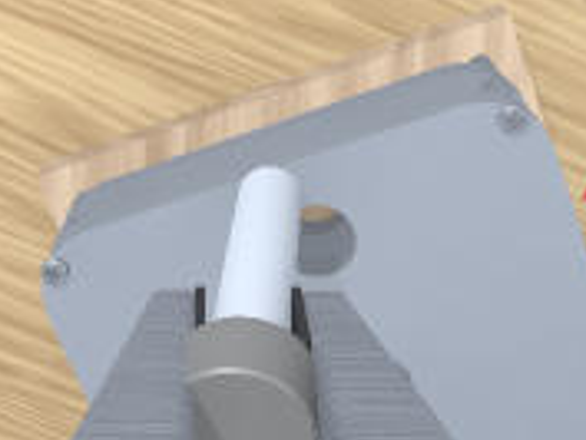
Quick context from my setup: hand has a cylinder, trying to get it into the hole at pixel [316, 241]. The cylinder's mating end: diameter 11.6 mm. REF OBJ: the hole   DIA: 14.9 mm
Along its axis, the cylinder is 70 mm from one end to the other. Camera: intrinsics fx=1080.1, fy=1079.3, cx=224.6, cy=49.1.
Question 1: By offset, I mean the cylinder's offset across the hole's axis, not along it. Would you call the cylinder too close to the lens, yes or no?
Yes
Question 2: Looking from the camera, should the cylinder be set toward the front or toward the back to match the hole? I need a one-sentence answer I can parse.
It should be set toward the back.
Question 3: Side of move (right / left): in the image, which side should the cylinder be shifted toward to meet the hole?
Right
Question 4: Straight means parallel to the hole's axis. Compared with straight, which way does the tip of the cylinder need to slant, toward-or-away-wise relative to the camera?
Away from the camera
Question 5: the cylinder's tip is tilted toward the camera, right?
yes
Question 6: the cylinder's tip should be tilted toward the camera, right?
no
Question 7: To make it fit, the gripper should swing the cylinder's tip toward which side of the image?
Left
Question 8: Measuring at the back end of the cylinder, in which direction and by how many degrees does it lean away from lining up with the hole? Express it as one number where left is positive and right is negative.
+3°
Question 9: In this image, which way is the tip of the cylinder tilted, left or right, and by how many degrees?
Right, 3 degrees
